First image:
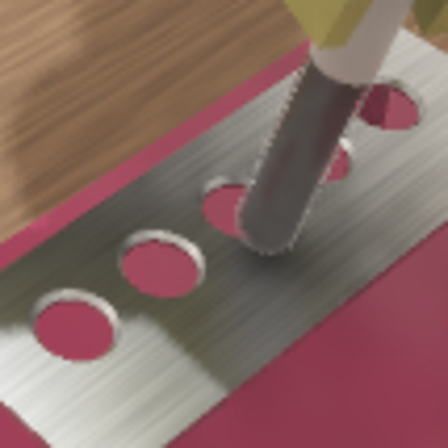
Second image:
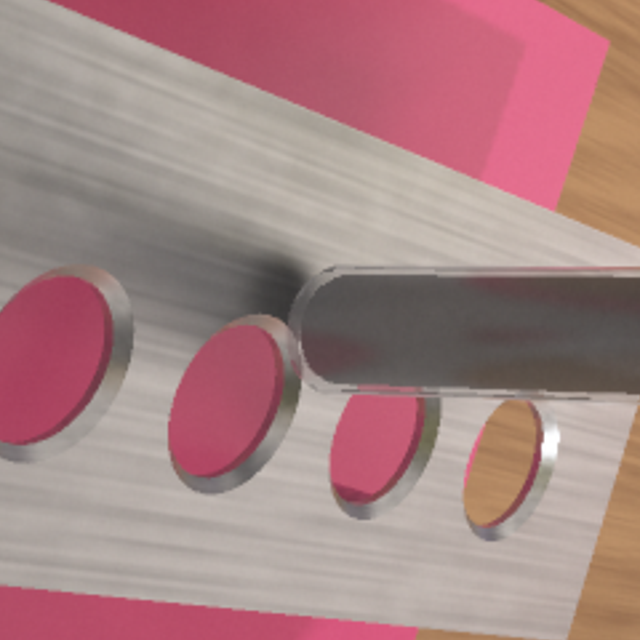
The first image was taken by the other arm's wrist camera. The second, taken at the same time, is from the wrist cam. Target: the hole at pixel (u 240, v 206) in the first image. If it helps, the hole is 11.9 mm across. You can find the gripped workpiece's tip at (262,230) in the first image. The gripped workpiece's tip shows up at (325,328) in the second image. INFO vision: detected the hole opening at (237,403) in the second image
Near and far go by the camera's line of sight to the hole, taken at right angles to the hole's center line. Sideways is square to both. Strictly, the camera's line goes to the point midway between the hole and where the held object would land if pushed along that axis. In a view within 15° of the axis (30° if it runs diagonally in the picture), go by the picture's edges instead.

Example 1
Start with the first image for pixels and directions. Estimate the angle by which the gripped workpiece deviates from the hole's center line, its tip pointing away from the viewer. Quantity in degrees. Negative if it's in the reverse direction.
4
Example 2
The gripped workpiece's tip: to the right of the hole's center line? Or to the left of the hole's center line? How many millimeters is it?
right, 4.0 mm
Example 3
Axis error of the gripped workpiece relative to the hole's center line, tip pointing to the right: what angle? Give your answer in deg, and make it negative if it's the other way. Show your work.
Tip at (262,230)
30 mm back along its center line: (320,107)
If it were straight, that would be at (288,88)
The difference has a component of 35.5 px to the right
At about 6.99 px/mm, that's 35.5 / 6.99 = 5.1 mm
Its back end leans asin(5.1 / 30) = 10° that way, so its tip points to the left
Answer: -10
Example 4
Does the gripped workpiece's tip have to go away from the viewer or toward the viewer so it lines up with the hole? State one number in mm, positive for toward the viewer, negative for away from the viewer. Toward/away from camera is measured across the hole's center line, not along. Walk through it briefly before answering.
The first image: tip at (262,230), hole at (240,206)
The second image: tip at (325,328), hole at (237,403)
Let g be the gap along the axis, d the offset away from the first image's camera, and s the offset to the right in the first image
s ≈ 4.0 mm
In the first image it looks -3.0 mm out along the axis: 0.72 g + 0.7 d - 0.01 s = -3.0
In the second image it looks 4.3 mm out along the axis: 0.75 g - 0.54 d - 0.38 s = 4.3
Solving: g = 2.7 mm, d = -7.0 mm
Answer: -7.0
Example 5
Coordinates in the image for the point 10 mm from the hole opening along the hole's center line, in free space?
(248,161)
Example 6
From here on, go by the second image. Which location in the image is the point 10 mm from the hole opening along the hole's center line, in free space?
(333,432)
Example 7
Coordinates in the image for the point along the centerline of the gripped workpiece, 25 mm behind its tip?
(584,334)
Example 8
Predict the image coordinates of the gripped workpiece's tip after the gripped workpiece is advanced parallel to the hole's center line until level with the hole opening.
(300,321)
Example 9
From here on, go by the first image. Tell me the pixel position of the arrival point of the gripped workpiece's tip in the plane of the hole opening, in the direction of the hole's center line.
(260,242)
